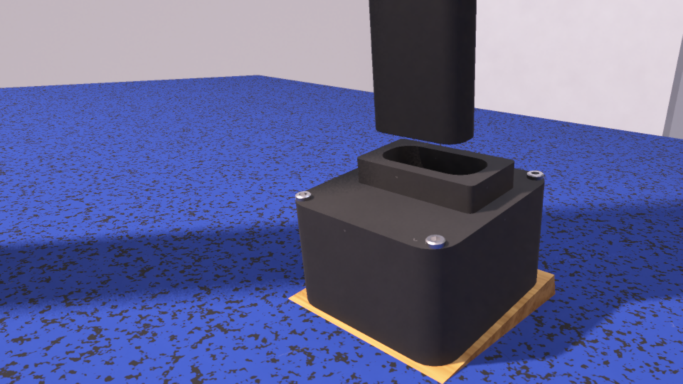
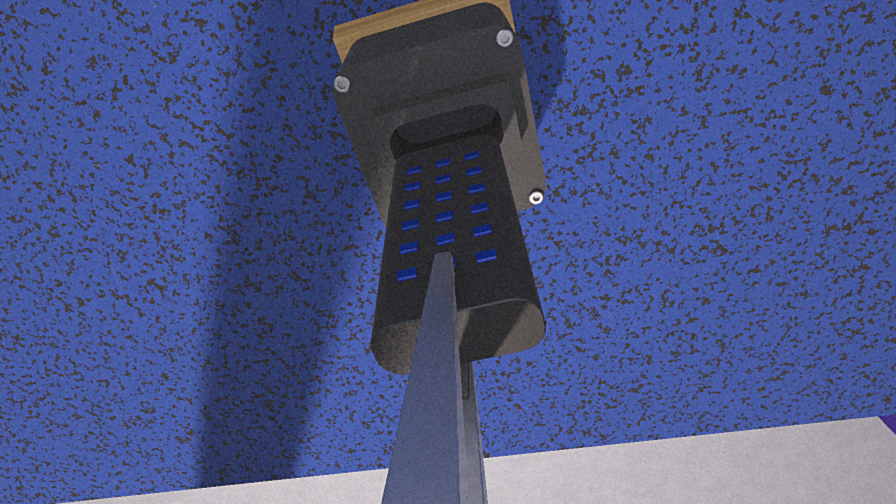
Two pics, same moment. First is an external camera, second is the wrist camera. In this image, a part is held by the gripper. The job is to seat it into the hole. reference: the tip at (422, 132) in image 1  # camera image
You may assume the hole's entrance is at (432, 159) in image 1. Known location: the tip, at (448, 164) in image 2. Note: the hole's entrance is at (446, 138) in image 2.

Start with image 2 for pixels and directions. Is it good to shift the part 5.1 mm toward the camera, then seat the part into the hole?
Yes. It's already straight, so go ahead.
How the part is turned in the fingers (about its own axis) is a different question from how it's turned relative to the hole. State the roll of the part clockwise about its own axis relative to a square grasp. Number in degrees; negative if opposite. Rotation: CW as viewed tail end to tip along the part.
-4
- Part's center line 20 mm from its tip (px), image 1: (421, 81)
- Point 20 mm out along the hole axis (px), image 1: (432, 110)
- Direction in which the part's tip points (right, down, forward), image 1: [0.08, 0.92, 0.39]
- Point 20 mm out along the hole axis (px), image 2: (448, 160)
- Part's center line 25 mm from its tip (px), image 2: (449, 195)
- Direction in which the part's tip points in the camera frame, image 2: [-0.02, -0.57, 0.82]
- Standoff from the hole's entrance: 12.2 mm
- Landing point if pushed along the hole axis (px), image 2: (447, 150)
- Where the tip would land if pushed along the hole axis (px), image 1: (422, 162)
